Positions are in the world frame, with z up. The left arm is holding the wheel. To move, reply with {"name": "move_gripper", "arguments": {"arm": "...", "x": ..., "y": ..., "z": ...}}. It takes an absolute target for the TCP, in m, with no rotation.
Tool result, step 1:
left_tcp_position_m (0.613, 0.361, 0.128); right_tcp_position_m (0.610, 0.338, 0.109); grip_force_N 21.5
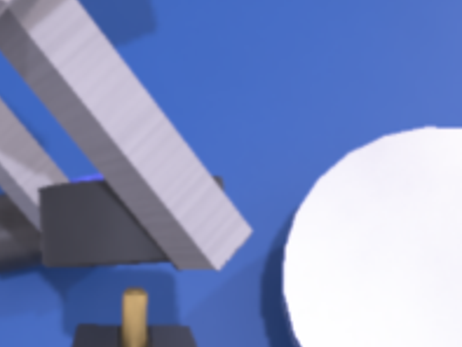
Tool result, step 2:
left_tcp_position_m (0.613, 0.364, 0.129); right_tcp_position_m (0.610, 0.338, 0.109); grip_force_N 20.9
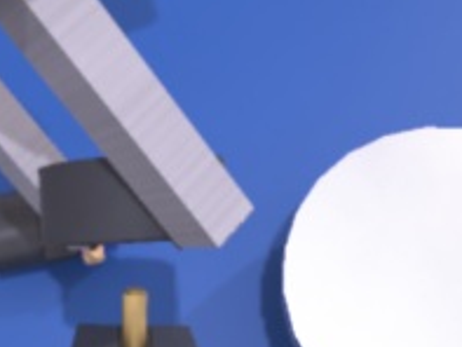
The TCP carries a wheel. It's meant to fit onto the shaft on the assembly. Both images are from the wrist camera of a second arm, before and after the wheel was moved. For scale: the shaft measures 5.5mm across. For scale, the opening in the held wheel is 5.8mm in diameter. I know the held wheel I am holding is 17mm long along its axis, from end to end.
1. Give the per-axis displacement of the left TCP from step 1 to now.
(0.000, 0.003, 0.001)
